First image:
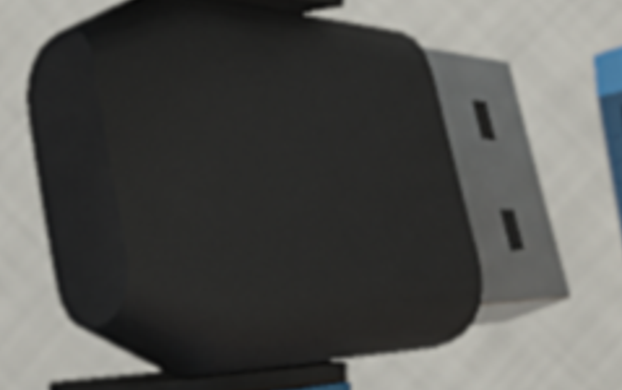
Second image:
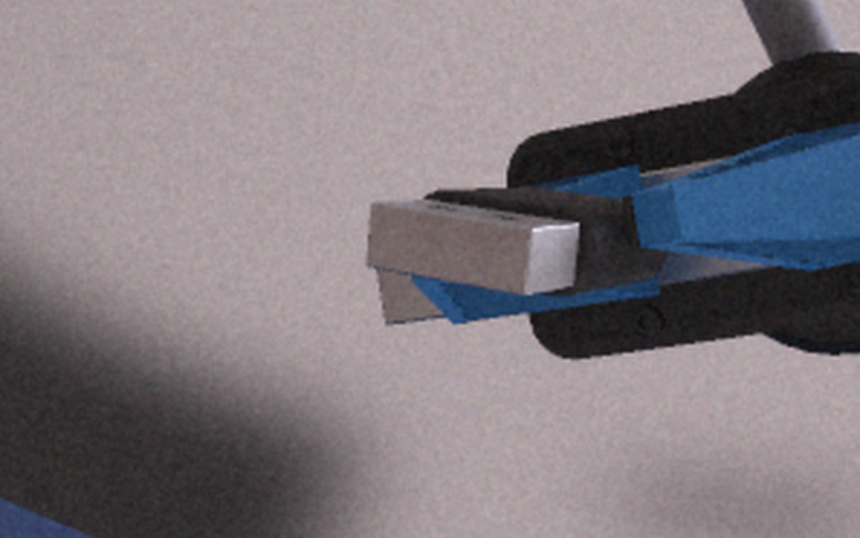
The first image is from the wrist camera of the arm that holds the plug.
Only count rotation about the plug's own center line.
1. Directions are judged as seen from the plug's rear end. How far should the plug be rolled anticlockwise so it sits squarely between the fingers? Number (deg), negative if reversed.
-17
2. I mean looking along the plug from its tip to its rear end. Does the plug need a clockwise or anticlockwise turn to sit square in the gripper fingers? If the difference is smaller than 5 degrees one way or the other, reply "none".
anticlockwise
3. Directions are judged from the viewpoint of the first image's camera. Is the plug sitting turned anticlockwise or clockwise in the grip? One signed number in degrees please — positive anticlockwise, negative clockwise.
17
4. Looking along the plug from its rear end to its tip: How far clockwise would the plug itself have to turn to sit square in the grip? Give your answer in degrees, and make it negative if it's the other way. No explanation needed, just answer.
17
